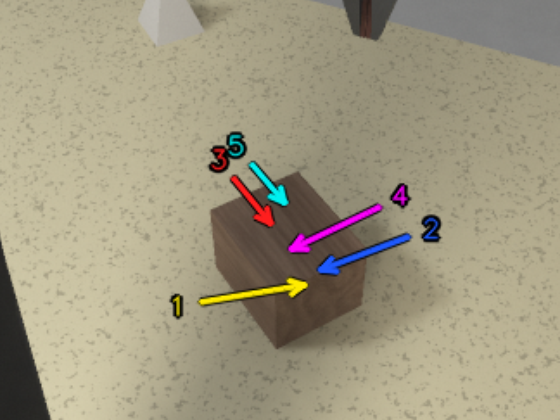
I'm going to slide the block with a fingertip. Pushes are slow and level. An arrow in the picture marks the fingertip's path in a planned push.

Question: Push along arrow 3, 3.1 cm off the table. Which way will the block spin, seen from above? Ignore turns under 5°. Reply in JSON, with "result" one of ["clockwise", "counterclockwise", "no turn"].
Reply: {"result": "no turn"}
